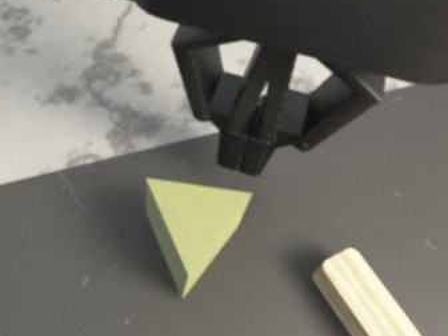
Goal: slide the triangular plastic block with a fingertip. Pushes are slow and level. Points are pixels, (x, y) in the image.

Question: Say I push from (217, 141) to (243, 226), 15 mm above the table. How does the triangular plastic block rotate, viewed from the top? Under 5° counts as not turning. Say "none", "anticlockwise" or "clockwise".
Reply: clockwise
